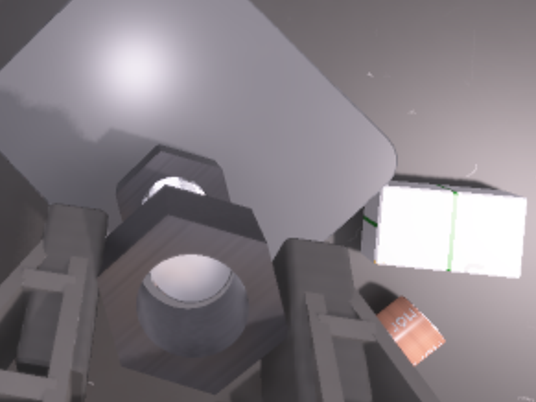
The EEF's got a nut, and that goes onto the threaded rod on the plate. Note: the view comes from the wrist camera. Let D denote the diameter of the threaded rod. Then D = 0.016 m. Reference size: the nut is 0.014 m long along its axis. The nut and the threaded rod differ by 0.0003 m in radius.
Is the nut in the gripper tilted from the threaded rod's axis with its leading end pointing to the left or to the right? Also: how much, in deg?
right, 3°
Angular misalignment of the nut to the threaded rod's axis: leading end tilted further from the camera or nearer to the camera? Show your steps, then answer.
If it were straight, the nut would be seen about 19° from end-on
It's seen about 27° from end-on
Its rear end leans 27 - 19 = 8° further from the camera, so its leading end points nearer to the camera
=> nearer
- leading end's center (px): [186, 263]
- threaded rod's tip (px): [189, 260]
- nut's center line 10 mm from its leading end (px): [190, 294]
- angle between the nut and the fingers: 38°
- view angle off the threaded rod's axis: 19°
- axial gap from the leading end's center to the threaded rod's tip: 2.2 mm
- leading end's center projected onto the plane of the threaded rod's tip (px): [185, 259]
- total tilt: 9°
